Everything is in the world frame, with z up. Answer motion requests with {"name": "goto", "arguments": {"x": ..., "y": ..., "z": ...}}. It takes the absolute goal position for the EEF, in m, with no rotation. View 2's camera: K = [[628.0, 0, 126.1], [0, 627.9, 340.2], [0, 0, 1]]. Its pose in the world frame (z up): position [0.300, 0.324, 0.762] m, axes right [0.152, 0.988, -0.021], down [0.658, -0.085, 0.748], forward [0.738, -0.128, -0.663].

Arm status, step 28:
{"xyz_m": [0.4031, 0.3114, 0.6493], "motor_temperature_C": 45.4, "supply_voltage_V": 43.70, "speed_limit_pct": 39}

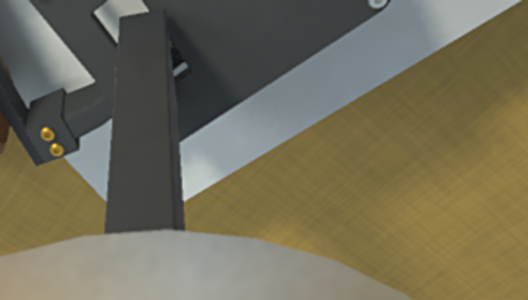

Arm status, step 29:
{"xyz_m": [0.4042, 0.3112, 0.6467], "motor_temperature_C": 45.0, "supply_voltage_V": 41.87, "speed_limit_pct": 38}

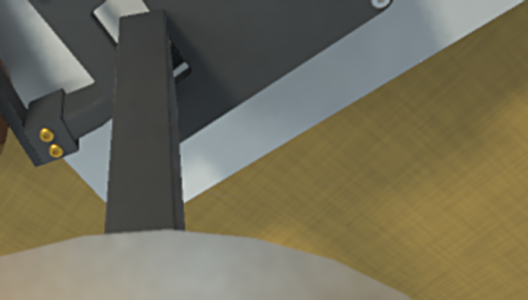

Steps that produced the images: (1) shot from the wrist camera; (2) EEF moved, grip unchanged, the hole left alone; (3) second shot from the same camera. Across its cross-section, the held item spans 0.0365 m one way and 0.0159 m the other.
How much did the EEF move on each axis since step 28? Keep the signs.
[0.0011, -0.0002, -0.0026]
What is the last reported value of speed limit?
38%
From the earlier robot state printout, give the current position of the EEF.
[0.4042, 0.3112, 0.6467]
